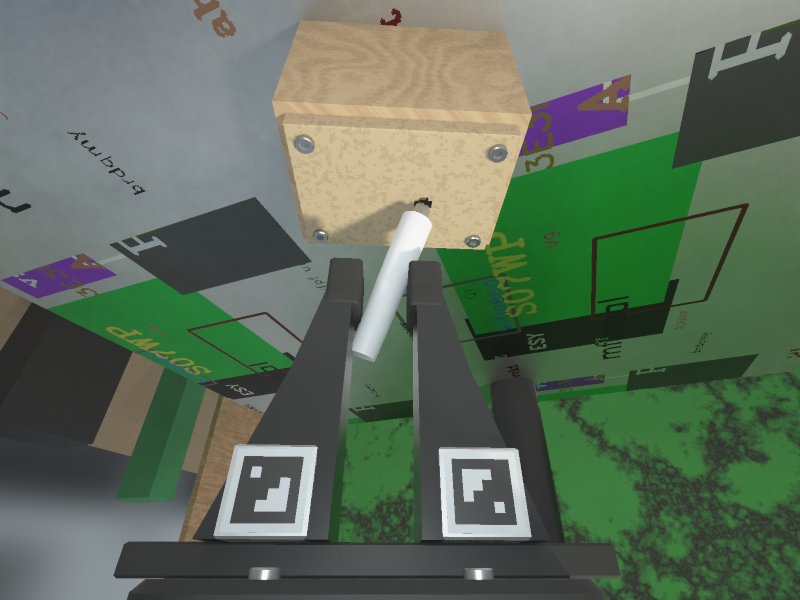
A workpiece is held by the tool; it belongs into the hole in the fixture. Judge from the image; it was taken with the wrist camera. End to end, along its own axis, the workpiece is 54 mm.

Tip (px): (423, 206)
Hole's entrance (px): (422, 204)
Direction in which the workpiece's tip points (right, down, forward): [0.35, -0.88, 0.32]
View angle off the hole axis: 42°
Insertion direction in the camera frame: [0.00, -0.82, 0.57]
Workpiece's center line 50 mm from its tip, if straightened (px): (427, 337)
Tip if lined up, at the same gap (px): (423, 206)
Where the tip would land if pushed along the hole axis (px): (423, 204)

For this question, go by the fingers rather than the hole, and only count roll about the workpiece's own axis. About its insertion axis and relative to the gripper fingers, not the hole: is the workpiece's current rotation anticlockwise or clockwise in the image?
anticlockwise

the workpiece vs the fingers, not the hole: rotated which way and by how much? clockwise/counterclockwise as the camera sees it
counterclockwise, 25°

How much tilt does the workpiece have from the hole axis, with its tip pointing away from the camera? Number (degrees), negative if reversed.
-13

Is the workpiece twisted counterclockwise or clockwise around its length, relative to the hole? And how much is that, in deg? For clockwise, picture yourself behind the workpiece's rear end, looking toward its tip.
Counterclockwise, 23°

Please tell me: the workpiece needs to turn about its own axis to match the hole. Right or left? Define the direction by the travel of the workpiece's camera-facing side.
Right

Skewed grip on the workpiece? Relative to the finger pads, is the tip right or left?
Right

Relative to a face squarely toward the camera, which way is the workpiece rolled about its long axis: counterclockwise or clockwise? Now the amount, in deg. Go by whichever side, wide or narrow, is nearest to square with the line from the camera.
Counterclockwise, 32°

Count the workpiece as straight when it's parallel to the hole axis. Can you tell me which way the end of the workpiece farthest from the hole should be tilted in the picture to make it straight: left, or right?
Right

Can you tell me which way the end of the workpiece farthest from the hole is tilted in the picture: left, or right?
Left
